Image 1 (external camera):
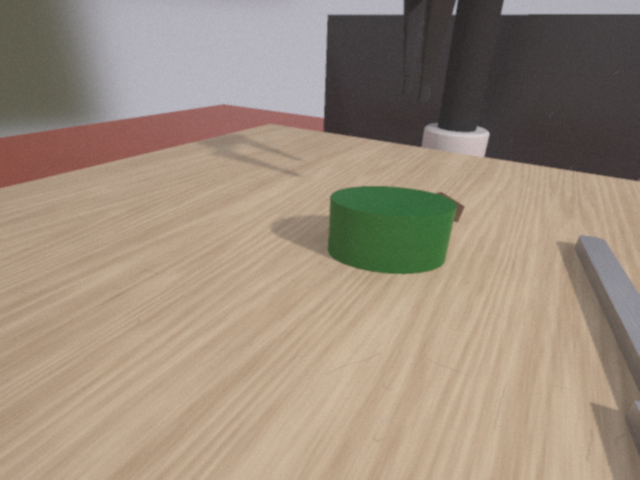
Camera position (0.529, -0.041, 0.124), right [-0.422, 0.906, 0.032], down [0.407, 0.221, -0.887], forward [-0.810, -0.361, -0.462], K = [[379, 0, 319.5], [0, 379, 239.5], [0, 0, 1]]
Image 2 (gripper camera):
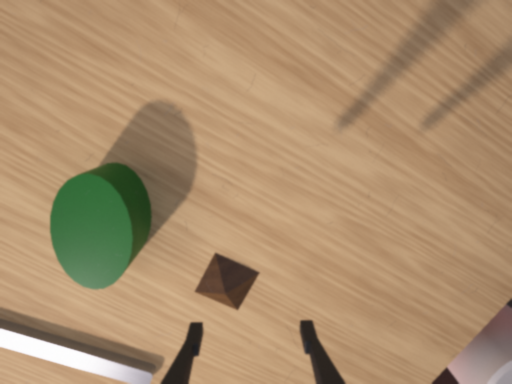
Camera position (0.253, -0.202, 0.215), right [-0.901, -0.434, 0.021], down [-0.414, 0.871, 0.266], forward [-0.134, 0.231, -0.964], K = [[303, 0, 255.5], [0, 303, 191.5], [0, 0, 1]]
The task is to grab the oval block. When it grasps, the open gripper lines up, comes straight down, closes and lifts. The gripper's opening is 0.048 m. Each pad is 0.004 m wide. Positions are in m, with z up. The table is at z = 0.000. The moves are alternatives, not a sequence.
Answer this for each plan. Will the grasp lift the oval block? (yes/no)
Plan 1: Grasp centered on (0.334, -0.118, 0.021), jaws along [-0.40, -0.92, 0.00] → no
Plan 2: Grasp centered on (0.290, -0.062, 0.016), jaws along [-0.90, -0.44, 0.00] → no
